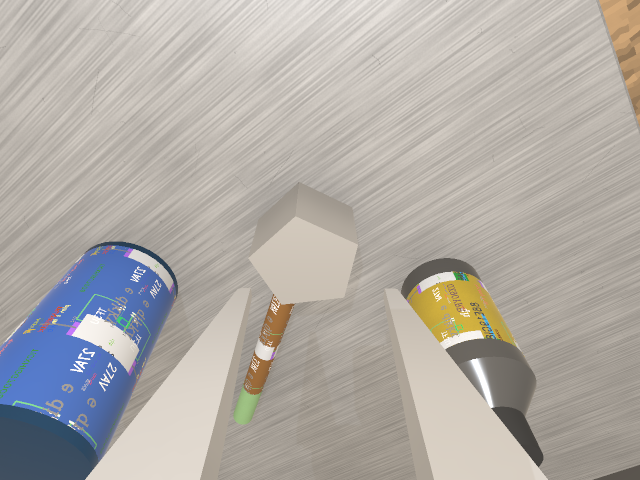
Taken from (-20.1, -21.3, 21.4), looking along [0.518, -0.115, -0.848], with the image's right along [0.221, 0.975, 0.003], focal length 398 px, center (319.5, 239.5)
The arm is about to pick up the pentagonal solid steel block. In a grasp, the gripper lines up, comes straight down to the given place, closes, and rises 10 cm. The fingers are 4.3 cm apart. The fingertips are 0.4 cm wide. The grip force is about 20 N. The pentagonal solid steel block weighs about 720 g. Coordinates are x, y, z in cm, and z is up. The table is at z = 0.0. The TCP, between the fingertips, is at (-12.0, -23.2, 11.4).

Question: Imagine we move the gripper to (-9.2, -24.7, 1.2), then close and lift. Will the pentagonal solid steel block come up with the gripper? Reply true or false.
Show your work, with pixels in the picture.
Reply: Open fingertips: (266, 222) and (340, 222)
Their height above the table: 1.2 cm
Way in: a finger hits the pentagonal solid steel block at (342, 252).
Answer: false

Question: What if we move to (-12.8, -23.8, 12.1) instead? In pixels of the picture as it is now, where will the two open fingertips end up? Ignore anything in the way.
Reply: (222, 291) and (365, 292)

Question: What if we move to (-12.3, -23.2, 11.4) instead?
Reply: (248, 284) and (382, 285)

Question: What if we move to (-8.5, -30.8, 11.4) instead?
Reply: (94, 394) and (204, 394)

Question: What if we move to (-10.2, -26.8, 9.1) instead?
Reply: (189, 304) and (295, 304)
